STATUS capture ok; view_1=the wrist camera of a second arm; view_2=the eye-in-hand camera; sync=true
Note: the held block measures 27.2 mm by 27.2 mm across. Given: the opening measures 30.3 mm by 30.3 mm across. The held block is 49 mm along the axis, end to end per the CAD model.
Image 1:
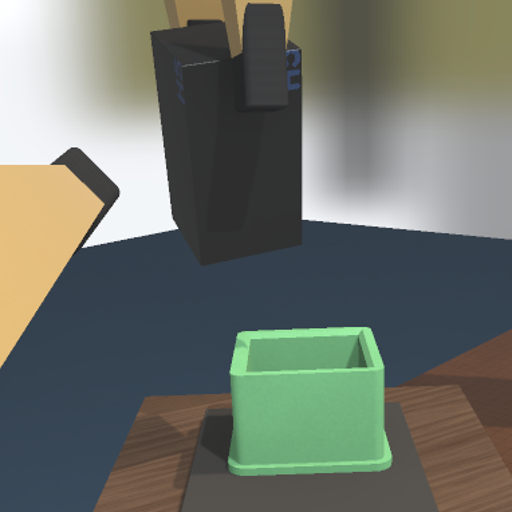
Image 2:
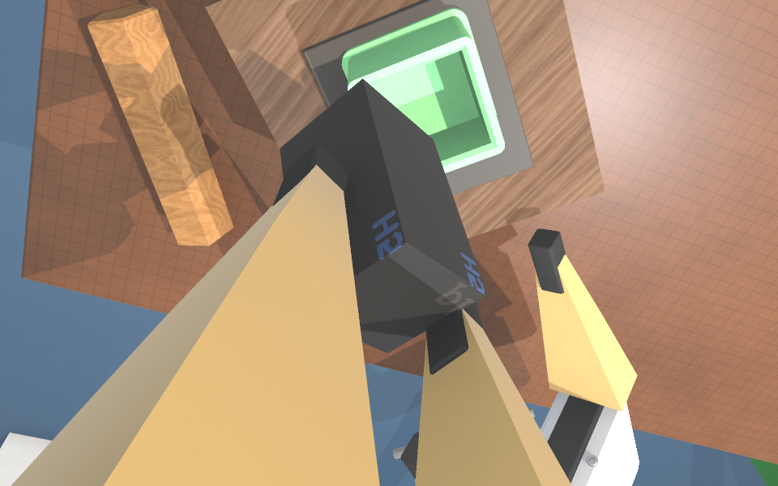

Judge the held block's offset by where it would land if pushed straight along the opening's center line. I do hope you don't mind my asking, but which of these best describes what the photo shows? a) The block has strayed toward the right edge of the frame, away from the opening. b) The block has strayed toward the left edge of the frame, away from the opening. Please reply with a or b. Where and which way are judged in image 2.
b
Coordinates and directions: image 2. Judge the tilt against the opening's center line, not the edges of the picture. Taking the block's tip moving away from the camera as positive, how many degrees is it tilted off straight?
-18°
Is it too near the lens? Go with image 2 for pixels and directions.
Yes
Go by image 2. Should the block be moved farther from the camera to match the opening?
Yes
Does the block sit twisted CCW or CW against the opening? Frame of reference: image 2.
It sits twisted 21° CCW.
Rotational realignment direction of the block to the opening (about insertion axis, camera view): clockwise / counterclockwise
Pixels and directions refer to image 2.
clockwise
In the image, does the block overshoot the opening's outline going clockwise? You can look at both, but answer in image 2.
No.
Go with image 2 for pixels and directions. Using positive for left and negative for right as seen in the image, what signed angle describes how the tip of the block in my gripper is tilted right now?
5°
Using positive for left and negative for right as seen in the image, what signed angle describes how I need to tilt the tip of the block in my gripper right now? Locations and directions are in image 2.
-5°
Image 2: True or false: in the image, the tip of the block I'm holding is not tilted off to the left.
False
